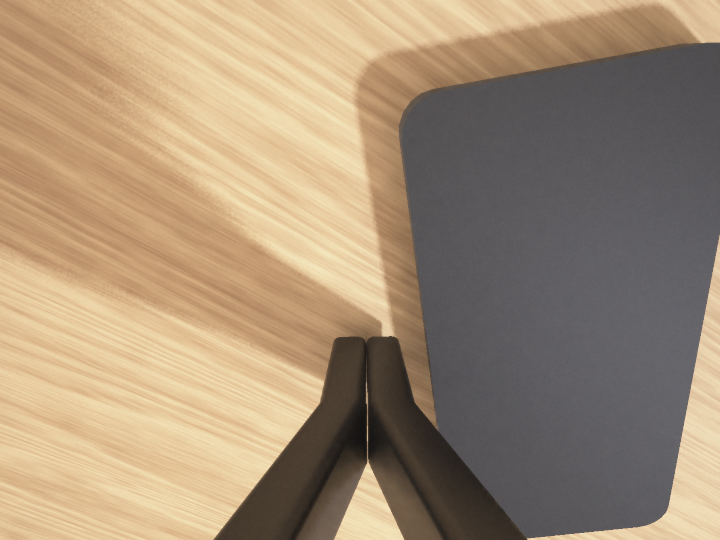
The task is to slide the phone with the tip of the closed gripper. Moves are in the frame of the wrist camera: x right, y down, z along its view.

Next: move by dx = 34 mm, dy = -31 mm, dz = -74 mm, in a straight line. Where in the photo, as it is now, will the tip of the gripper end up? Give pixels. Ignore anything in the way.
(626, 262)

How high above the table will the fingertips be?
58 mm

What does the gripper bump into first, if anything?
Nothing
